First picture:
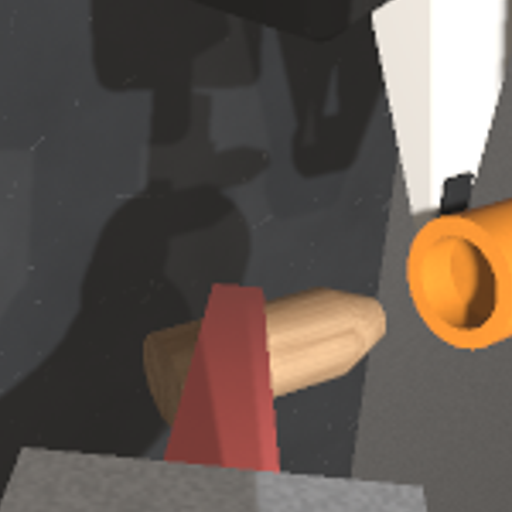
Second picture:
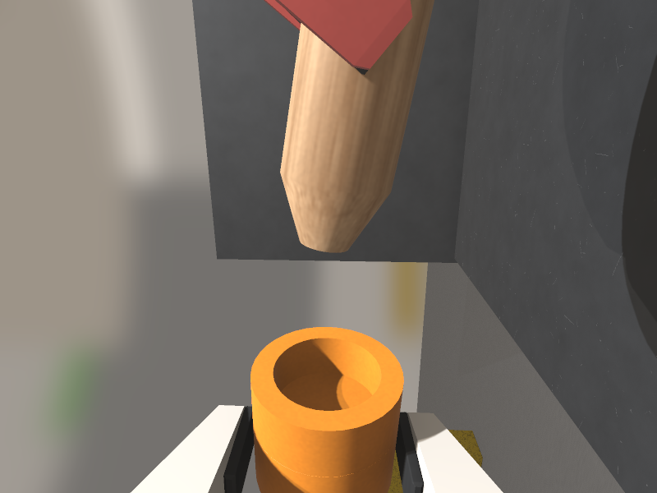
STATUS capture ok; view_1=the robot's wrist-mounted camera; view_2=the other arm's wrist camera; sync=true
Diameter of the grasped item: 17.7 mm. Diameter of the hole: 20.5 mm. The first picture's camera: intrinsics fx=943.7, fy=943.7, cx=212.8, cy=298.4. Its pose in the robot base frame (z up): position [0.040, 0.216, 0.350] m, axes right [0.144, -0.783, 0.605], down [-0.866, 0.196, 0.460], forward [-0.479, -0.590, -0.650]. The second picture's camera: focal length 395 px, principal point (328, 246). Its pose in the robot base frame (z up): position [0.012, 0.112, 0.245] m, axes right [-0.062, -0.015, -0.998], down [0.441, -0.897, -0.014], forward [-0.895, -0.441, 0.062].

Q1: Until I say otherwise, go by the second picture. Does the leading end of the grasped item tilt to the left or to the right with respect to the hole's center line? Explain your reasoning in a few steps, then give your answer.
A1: Leading end at (324, 243)
20 mm back along its center line: (347, 119)
If it were straight, that would be at (327, 117)
The difference has a component of 19.6 px to the right
At about 6.72 px/mm, that's 19.6 / 6.72 = 2.9 mm
Its rear end leans asin(2.9 / 20) = 8° that way, so its leading end points to the left
Answer: Left
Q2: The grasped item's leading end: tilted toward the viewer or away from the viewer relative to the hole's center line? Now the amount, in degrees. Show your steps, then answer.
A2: If it were straight, the grasped item would be seen about 68° from end-on
It's seen about 73° from end-on
Its rear end leans 73 - 68 = 5° away from the viewer, so its leading end points toward the viewer
Answer: Toward, 5°
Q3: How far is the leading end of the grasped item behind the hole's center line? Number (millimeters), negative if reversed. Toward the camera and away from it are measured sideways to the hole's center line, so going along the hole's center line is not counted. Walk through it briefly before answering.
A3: The second picture: leading end at (324, 243), hole at (327, 369)
The first picture: leading end at (373, 317), hole at (457, 283)
Let g be the gap along the axis, d the offset away from the second picture's camera, and s the offset to the right in the second picture
s ≈ -1.2 mm
In the second picture it looks 19.9 mm out along the axis: 0.77 g + 0.64 d + 0.01 s = 19.9
In the first picture it looks 1.0 mm across the axis (down is positive): 0.77 d - 0.63 s = 1.0
Solving: g = 25.6 mm, d = 0.3 mm
Answer: 0.3
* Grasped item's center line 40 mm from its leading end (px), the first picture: (189, 373)
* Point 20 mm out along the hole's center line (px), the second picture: (330, 275)
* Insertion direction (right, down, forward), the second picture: [-0.03, 0.93, 0.38]
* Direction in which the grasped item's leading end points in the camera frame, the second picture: [-0.18, 0.94, 0.30]
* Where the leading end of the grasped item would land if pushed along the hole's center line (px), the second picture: (320, 368)
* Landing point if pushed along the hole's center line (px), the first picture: (462, 286)
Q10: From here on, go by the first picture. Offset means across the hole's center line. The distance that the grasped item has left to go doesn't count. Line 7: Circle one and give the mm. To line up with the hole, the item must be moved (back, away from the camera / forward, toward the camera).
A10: Back, away from the camera, 0.8 mm
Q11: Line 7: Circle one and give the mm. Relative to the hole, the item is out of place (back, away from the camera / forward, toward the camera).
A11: Forward, toward the camera, 0.8 mm
